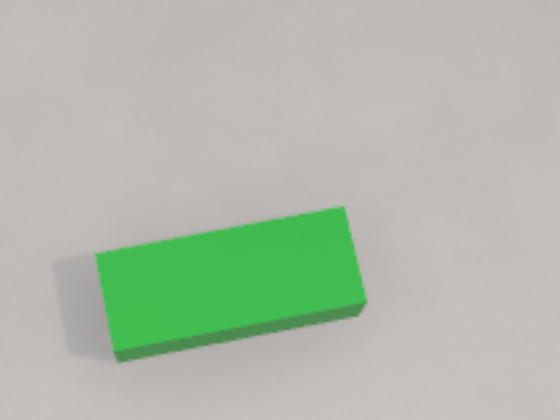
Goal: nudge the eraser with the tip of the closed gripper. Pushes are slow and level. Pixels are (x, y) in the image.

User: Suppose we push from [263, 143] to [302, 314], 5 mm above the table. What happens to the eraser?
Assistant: It slides, and turns clockwise by about 40° (seen from above).
